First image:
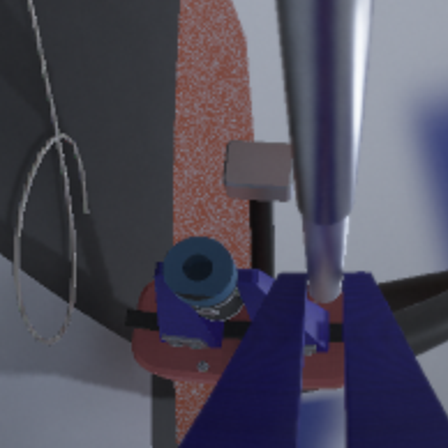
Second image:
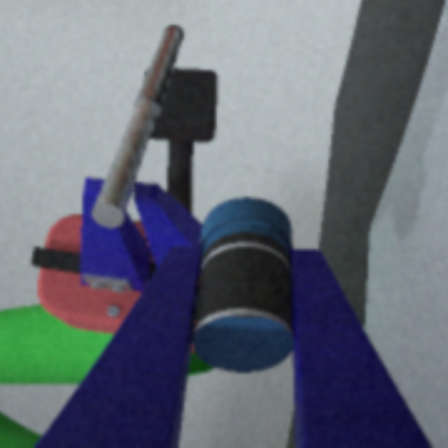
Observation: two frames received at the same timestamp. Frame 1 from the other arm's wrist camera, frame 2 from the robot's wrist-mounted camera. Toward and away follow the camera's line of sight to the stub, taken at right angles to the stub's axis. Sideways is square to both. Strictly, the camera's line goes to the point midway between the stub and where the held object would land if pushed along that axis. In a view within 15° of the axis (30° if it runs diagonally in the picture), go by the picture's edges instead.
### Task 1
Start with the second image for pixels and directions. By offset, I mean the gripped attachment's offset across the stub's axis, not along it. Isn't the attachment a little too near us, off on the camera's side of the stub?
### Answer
Yes
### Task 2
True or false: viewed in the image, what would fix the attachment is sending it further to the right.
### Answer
False
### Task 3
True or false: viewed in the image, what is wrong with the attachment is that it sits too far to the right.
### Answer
True
